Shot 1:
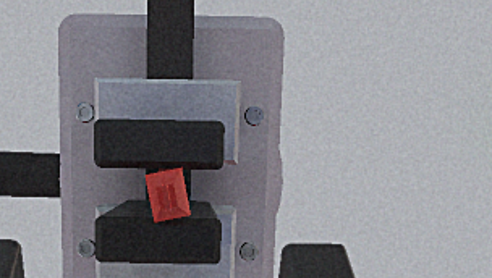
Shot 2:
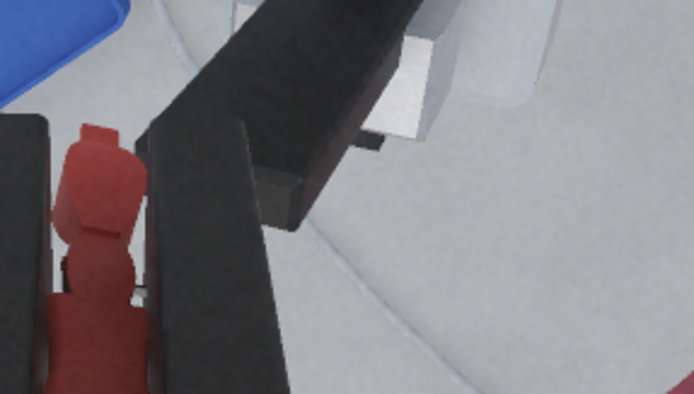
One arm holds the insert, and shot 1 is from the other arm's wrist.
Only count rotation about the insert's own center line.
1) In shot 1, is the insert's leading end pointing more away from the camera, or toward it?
toward
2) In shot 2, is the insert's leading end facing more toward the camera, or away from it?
away
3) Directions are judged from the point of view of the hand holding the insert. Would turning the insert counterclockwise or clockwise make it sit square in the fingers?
counterclockwise
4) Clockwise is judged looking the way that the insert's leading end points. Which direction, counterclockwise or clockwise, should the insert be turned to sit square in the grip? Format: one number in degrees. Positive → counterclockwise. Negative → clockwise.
12
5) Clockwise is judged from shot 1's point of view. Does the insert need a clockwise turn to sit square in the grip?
yes
